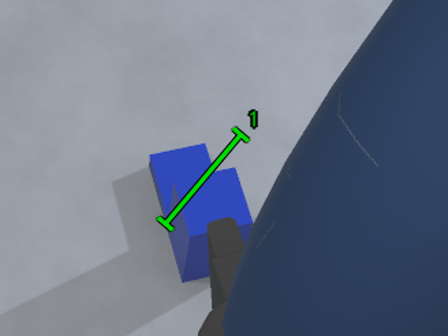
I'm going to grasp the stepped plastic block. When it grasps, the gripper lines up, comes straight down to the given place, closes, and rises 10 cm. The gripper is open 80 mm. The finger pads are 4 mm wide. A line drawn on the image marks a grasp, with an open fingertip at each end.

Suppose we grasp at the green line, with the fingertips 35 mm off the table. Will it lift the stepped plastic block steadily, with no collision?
No.
